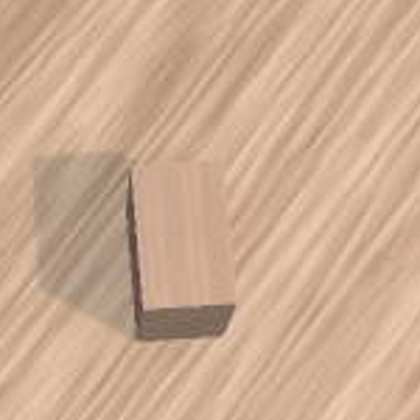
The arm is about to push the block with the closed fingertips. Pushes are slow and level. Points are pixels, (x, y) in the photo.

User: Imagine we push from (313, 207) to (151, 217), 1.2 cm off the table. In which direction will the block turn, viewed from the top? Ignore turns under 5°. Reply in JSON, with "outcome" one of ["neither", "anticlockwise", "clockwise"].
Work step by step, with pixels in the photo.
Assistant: In the photo, it goes mostly left.
The center of mass is at (178, 253). Projected to the push's height, it's at (177, 259).
The push's line passes above the center of mass.
Pushing left, above the center of mass, turns it counterclockwise.
Answer: {"outcome": "anticlockwise"}
